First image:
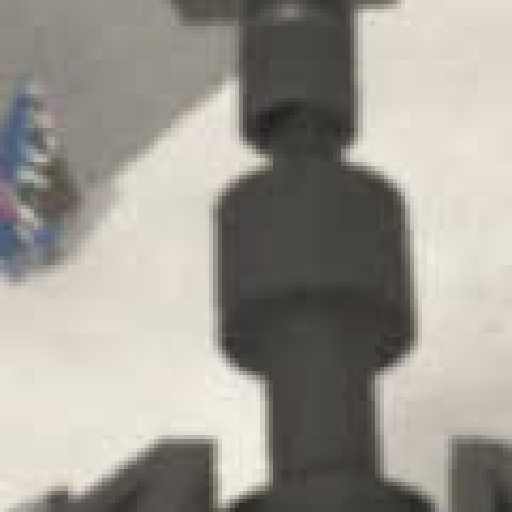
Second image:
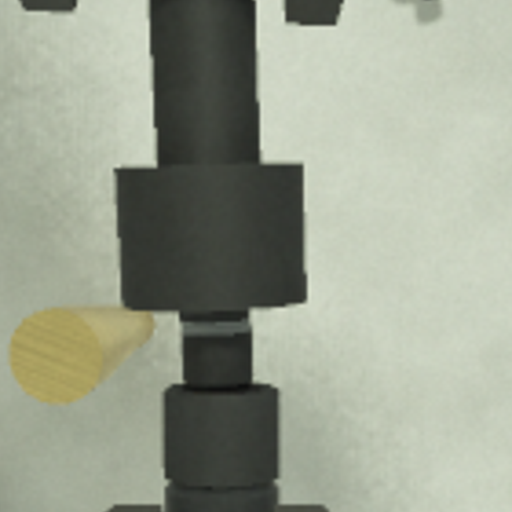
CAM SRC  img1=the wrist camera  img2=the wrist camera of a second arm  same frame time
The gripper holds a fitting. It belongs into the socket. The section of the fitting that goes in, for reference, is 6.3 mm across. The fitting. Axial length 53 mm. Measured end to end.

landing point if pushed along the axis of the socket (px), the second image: [218, 384]
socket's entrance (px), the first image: [299, 132]
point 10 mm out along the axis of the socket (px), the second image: [220, 273]
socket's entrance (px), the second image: [221, 387]
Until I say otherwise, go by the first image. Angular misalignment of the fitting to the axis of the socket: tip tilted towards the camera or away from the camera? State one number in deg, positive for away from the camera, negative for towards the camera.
+1
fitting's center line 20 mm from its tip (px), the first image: [318, 350]
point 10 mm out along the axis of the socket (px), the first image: [300, 232]
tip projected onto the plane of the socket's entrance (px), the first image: [307, 144]
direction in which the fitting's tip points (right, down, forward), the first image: [-0.09, -0.90, 0.43]
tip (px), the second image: [218, 381]
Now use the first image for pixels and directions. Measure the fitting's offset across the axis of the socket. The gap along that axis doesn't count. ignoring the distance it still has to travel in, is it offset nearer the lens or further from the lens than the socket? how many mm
further from the lens, 1.7 mm
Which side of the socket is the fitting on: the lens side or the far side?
the far side
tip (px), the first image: [307, 147]
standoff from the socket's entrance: 0.0003 m
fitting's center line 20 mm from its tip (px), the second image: [208, 152]
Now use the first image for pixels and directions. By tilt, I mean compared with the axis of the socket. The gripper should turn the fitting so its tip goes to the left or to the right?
So the tip goes to the right.
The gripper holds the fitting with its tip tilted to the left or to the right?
The tip is tilted to the left.
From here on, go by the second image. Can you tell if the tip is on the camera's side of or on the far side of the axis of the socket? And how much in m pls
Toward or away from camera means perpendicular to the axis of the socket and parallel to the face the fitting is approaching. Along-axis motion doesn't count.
0.0018 m to the far side
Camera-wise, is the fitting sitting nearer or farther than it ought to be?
farther
